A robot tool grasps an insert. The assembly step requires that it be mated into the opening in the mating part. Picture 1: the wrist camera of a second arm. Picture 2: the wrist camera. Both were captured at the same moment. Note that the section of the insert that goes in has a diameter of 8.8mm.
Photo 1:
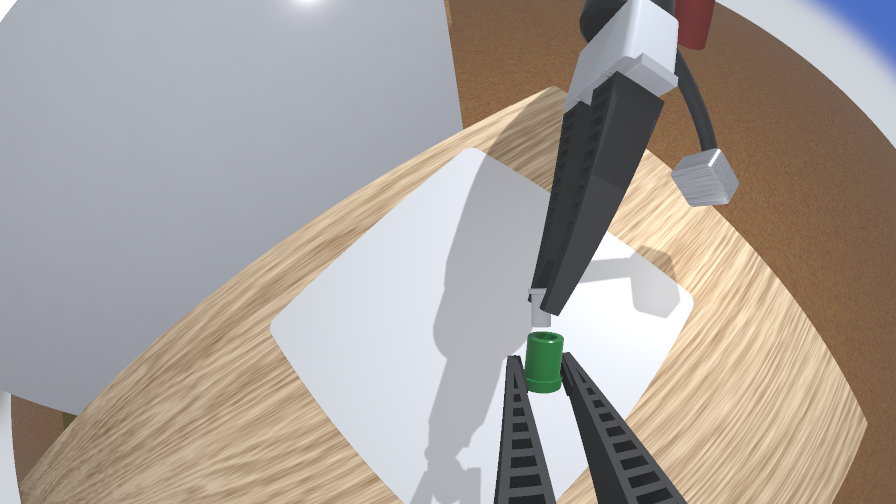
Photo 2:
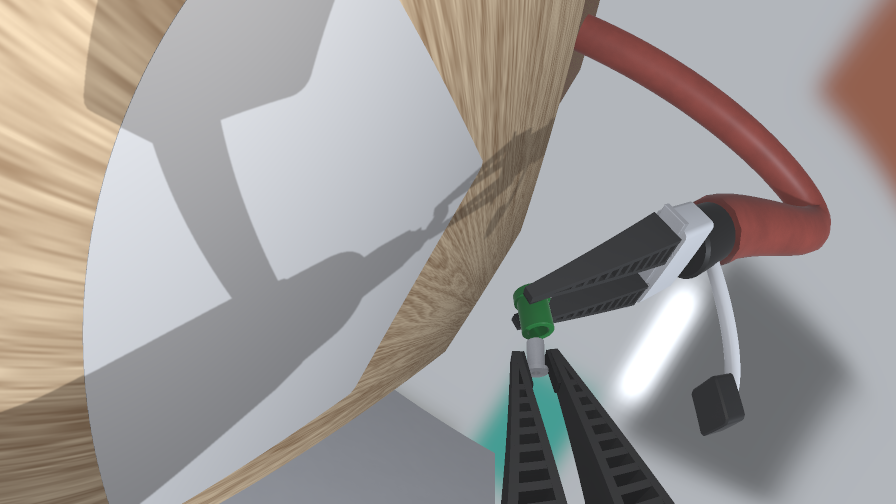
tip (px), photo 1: x=541, y=326
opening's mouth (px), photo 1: x=545, y=336
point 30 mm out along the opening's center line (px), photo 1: x=550, y=270
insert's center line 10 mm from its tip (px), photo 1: x=541, y=304
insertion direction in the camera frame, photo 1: [-0.03, 1.00, 0.05]
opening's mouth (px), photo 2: x=538, y=332
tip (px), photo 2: x=535, y=341
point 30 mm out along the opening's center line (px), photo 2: x=548, y=387
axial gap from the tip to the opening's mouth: 4 mm
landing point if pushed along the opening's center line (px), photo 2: x=534, y=334
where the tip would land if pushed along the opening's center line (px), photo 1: x=540, y=335

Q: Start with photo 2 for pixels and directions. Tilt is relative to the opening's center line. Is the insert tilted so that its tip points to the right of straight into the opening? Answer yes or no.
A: yes

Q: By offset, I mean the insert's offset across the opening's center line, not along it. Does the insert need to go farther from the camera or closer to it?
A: Closer to the camera, by 1 mm.

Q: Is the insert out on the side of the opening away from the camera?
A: Yes

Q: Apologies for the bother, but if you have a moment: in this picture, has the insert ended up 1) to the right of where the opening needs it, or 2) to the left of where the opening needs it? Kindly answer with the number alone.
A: 2

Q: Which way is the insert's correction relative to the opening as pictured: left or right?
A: Right
